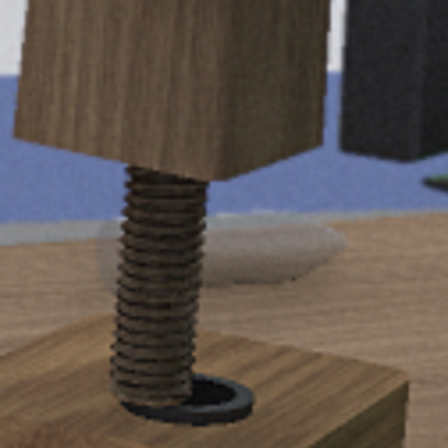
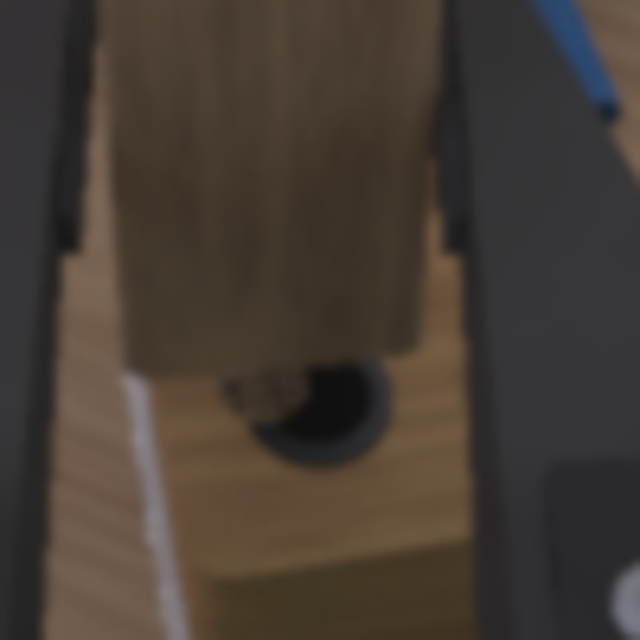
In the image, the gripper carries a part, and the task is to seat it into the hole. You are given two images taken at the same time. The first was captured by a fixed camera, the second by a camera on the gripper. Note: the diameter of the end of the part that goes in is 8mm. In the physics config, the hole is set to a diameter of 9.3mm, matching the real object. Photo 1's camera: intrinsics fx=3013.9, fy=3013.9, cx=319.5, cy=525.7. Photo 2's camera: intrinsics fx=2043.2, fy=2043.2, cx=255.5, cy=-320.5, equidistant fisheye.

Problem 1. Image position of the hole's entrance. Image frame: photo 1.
(187, 391)

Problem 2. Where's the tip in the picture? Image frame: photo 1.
(149, 393)

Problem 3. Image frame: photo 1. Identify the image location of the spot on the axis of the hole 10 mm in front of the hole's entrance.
(195, 288)

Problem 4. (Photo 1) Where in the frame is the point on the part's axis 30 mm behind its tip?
(175, 74)

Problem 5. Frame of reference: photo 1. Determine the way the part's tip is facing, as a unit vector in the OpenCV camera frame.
[-0.10, 0.93, 0.34]

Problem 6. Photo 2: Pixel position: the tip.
(260, 382)

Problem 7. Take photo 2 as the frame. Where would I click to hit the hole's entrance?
(318, 395)

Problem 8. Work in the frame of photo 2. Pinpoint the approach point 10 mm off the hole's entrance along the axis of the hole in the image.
(322, 339)

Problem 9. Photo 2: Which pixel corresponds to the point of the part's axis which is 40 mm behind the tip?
(259, 120)

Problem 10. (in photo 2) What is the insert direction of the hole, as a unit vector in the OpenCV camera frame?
[0.00, 0.73, 0.68]

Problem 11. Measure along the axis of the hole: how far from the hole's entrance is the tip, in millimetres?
0.5 mm

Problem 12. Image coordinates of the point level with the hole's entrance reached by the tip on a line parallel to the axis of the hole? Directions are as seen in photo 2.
(260, 385)

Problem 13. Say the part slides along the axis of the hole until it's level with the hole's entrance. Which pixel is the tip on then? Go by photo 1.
(149, 399)

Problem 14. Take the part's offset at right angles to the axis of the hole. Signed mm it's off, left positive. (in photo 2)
4.8 mm

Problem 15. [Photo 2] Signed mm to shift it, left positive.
-4.8 mm
